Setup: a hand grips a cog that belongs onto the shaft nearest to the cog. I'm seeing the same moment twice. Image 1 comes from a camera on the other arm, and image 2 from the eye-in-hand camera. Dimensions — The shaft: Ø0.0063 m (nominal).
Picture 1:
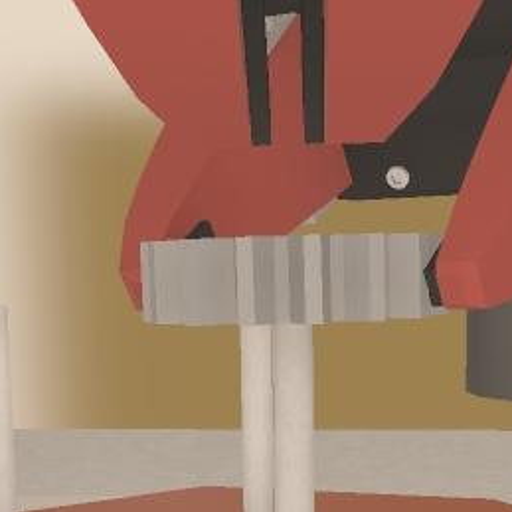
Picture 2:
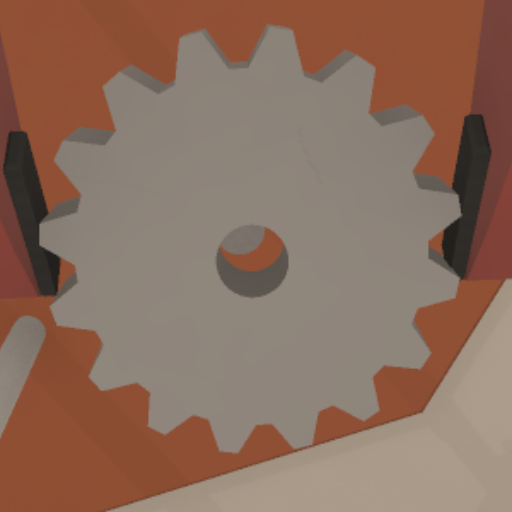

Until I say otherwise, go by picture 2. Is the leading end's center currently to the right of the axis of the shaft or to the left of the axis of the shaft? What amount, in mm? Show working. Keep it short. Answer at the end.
Leading end at [251, 238], shaft at [239, 229]
Gap along the axis ≈ 1.0 mm
Pushed straight on, it lands at [251, 236]
Its miss has a component of 11.4 px to the right
Scale that way ≈ 8.12 px/mm
Offset = 11.4 / 8.12 = 1.4 mm
Answer: 1.4 mm right

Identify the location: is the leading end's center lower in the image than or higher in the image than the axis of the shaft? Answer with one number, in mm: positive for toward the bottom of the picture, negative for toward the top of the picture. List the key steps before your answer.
Leading end at [251, 238], shaft at [239, 229]
Gap along the axis ≈ 1.0 mm
Pushed straight on, it lands at [251, 236]
Its miss has a component of 7.4 px toward the bottom of the picture
Scale that way ≈ 8.24 px/mm
Offset = 7.4 / 8.24 = 0.9 mm
Answer: 0.9

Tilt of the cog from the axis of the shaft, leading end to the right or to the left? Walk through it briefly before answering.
Leading end at [251, 238]
10 mm back along its center line: [252, 257]
If it were straight, that would be at [255, 259]
The difference has a component of 2.9 px to the left
At about 8.82 px/mm, that's 2.9 / 8.82 = 0.3 mm
Its rear end leans asin(0.3 / 10) = 2° that way, so its leading end points to the right
Answer: right

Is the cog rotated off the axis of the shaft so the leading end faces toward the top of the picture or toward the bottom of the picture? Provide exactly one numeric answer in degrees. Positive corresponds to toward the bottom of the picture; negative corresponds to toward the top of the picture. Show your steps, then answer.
Leading end at [251, 238]
10 mm back along its center line: [252, 257]
If it were straight, that would be at [255, 259]
The difference has a component of 1.3 px toward the top of the picture
At about 8.83 px/mm, that's 1.3 / 8.83 = 0.1 mm
Its rear end leans asin(0.1 / 10) = 1° that way, so its leading end points toward the bottom of the picture
Answer: 1
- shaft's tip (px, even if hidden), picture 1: [292, 321]
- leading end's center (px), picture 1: [297, 316]
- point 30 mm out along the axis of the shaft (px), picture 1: [290, 125]
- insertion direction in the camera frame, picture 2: [-0.06, -0.48, 0.88]
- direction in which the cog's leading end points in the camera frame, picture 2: [-0.03, -0.47, 0.88]
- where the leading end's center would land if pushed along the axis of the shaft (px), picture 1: [297, 322]

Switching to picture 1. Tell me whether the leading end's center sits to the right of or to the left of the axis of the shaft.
right

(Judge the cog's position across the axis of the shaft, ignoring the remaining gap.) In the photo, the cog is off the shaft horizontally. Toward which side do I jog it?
The left side
